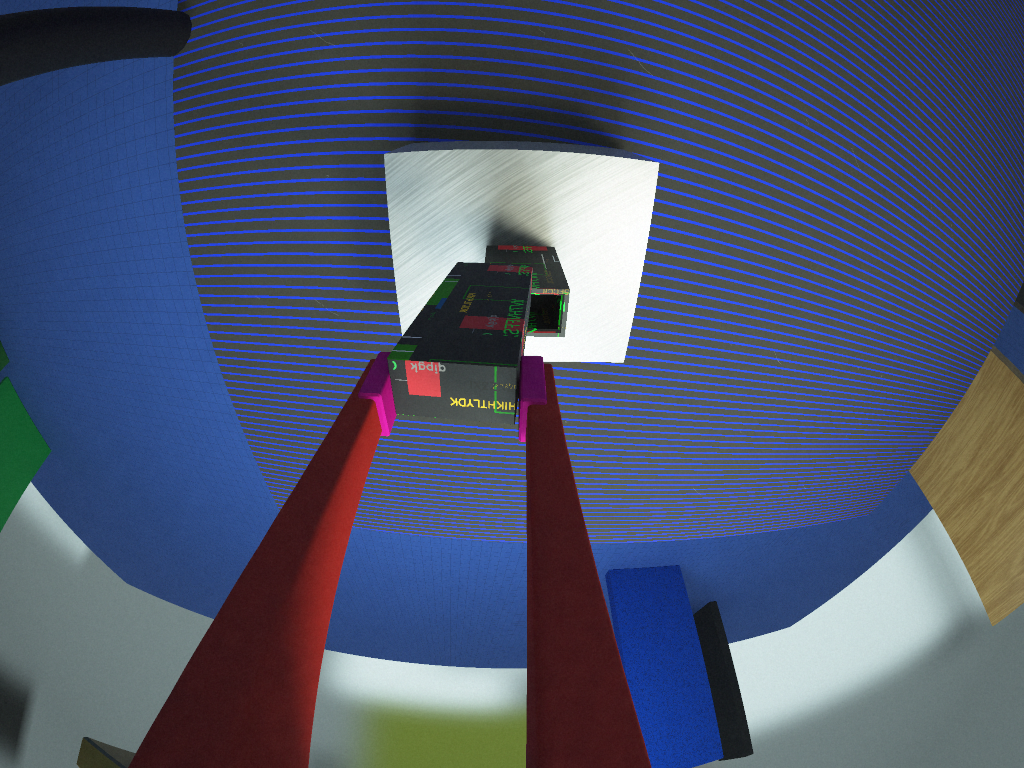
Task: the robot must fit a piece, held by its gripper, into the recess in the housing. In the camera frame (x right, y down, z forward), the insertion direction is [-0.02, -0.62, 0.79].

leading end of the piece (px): (494, 282)
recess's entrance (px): (525, 313)
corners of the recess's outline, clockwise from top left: (490, 295), (561, 296), (558, 330), (490, 329)
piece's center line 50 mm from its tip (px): (472, 337)
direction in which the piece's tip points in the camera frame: [0.09, -0.54, 0.84]
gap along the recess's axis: 10.1 mm
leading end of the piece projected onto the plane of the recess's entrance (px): (494, 272)
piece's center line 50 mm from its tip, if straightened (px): (492, 350)
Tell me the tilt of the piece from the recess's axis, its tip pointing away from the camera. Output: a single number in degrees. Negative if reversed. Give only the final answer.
5
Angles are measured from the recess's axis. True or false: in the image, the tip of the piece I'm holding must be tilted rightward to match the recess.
False
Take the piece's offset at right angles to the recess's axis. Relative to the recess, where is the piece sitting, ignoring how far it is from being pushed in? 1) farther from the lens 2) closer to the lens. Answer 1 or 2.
2
